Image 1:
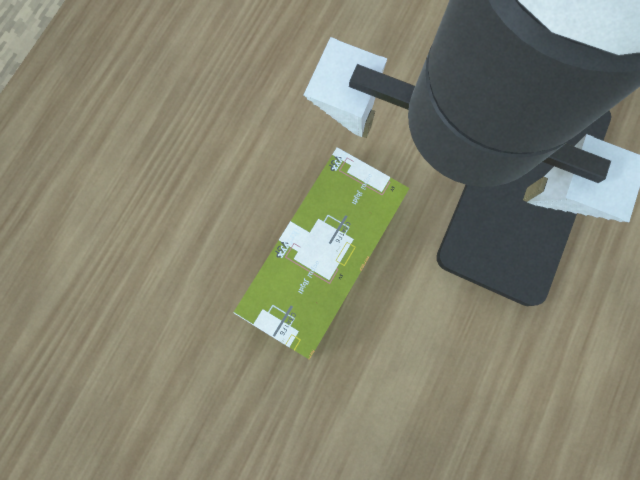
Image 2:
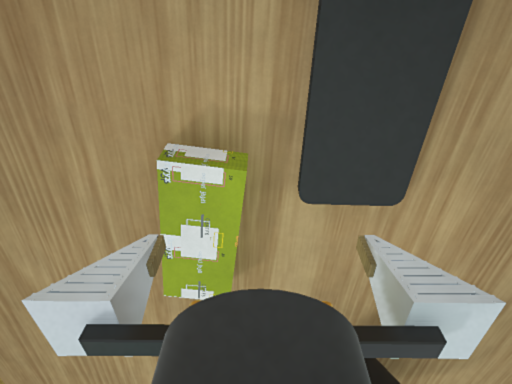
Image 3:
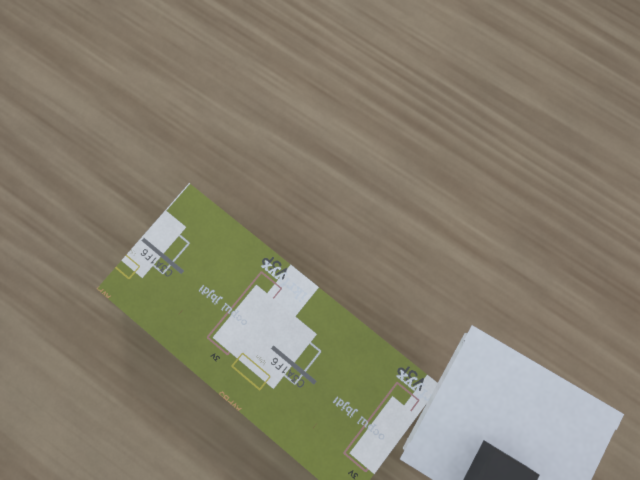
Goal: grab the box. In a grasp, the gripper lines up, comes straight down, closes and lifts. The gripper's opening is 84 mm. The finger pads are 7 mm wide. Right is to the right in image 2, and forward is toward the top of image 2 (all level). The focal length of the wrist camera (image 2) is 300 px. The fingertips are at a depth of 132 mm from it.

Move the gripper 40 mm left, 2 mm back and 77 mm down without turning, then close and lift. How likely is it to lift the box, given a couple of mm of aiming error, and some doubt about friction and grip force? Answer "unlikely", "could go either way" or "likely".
likely
